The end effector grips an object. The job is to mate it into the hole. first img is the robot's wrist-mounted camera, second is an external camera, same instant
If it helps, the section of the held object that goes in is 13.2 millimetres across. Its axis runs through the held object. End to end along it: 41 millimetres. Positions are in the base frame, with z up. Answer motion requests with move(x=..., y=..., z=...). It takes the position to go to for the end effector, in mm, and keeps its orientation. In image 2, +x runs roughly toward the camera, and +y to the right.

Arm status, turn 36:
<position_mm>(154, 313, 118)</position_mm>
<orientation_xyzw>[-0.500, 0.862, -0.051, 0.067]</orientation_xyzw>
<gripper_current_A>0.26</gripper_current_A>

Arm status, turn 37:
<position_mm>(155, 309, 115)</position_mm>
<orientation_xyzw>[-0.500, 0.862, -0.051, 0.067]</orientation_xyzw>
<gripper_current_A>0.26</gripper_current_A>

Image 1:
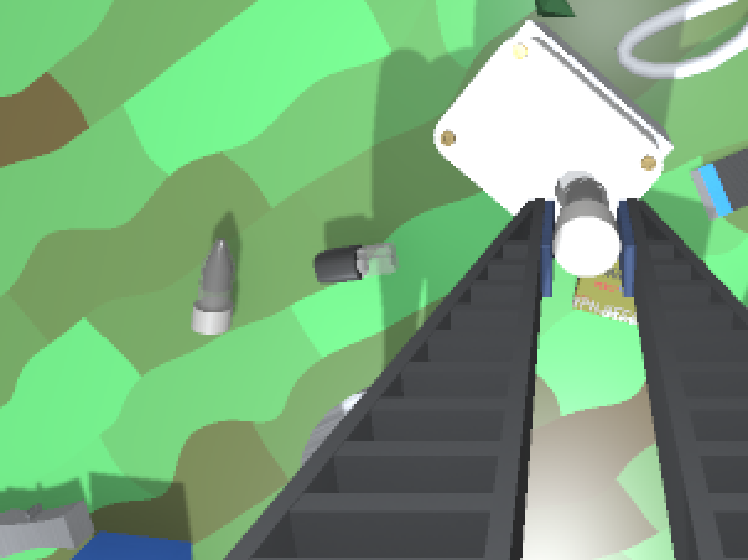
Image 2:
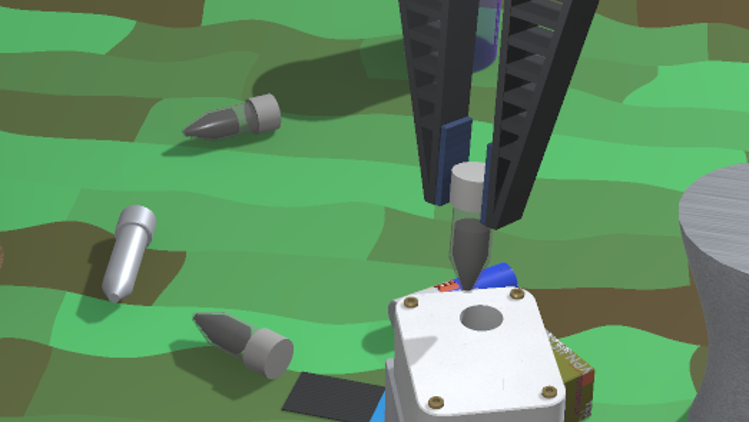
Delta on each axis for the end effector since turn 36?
(1, -4, -3)

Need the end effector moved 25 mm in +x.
move(x=180, y=309, z=115)

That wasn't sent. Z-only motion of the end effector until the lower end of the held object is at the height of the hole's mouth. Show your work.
Now at (155, 309, 115)
Move by (0, 0, -12)
x: 155 + 0 = 155
y: 309 + 0 = 309
z: 115 - 12 = 103
Answer: move(x=155, y=309, z=103)
